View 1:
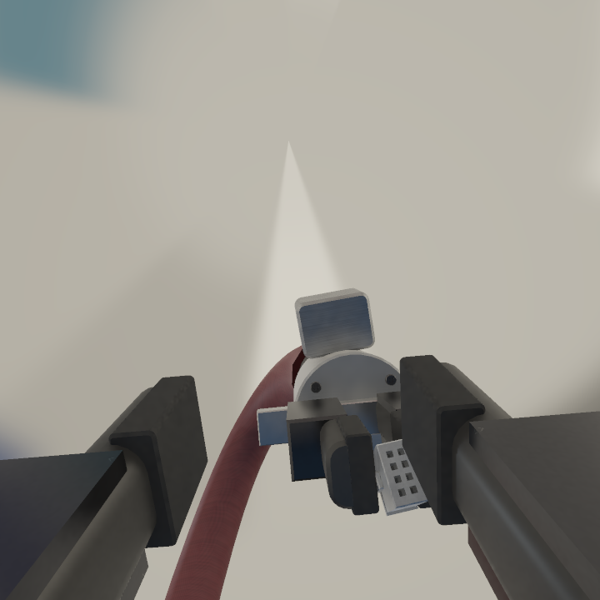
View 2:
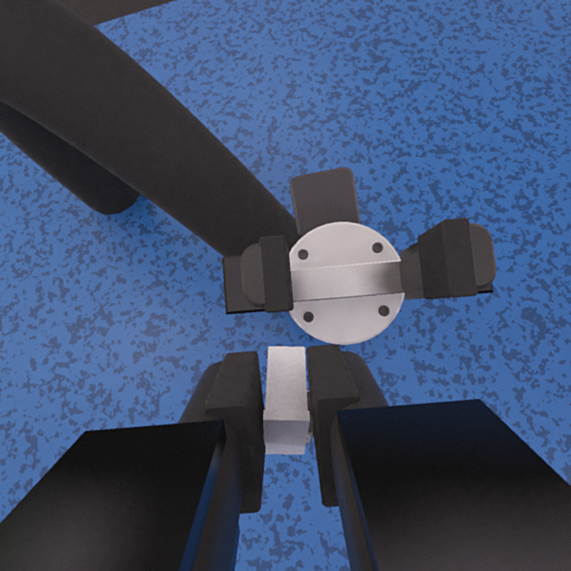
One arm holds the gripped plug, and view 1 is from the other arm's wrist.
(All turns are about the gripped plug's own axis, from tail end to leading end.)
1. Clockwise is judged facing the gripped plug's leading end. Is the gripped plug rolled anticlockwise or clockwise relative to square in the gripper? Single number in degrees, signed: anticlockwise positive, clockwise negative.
+6

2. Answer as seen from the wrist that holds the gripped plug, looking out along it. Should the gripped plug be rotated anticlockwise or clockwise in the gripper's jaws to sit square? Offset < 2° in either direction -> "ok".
anticlockwise

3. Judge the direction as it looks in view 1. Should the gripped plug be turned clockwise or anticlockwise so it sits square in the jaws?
clockwise
